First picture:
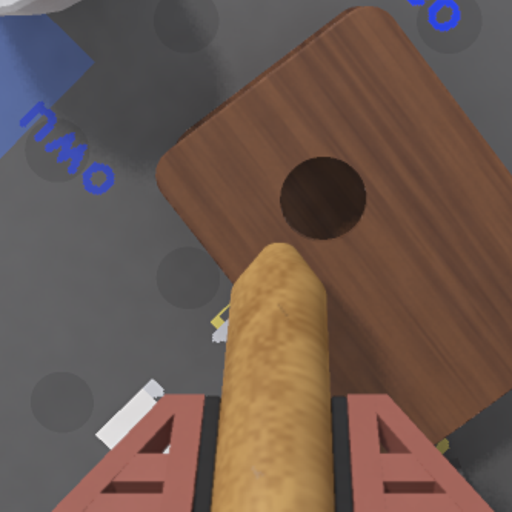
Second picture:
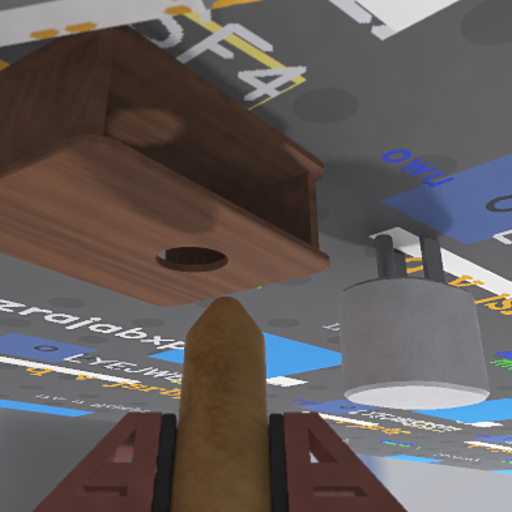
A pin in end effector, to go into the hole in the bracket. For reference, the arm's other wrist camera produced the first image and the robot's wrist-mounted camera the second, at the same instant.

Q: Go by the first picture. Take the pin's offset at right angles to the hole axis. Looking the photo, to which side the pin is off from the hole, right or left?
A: Left
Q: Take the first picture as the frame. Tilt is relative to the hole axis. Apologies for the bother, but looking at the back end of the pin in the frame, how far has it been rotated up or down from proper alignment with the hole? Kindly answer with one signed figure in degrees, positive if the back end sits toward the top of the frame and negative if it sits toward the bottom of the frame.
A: -28°
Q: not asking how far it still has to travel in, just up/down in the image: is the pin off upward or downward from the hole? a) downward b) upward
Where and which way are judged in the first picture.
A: a
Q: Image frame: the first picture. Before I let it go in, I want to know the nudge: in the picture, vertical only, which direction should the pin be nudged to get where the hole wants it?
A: Up
